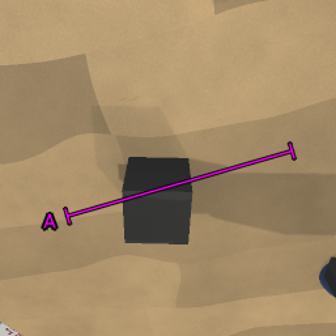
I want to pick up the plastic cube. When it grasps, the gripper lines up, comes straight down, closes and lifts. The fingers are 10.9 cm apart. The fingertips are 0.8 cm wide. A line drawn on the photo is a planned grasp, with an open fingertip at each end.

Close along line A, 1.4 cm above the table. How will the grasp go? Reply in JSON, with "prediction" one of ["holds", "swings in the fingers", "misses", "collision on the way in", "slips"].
{"prediction": "holds"}
